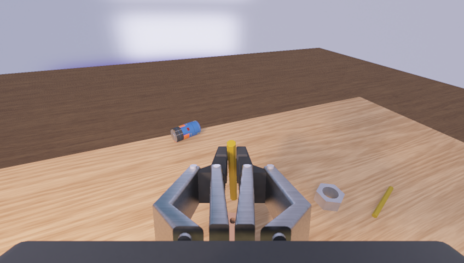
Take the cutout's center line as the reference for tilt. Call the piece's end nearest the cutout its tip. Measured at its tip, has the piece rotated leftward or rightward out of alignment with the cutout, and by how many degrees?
Rightward, 2°
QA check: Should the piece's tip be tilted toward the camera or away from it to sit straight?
The tip should be tilted 2° toward the camera.
